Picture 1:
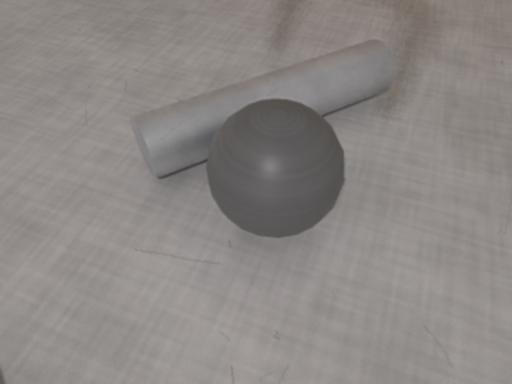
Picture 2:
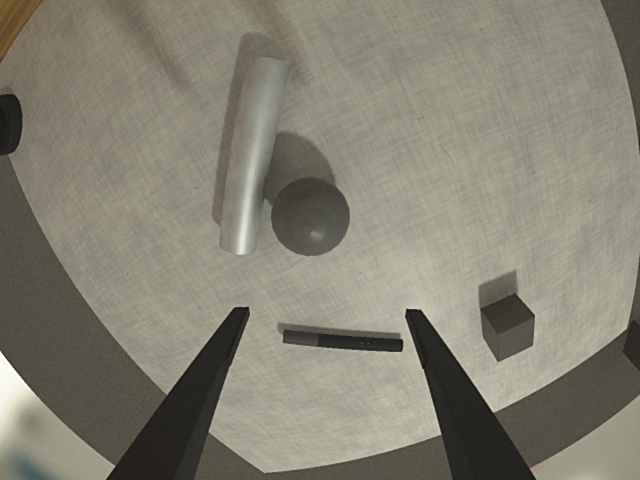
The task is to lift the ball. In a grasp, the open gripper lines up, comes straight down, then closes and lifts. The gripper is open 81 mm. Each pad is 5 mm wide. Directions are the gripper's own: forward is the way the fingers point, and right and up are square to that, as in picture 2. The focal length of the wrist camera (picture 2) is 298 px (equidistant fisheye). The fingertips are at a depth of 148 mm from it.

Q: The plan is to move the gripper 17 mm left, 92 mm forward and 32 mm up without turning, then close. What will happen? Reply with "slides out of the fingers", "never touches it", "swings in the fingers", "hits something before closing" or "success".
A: slides out of the fingers

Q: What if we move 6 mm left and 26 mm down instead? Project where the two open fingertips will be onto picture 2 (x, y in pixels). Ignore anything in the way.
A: [245, 346] and [387, 349]

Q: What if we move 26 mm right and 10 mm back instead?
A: [296, 324] and [456, 321]
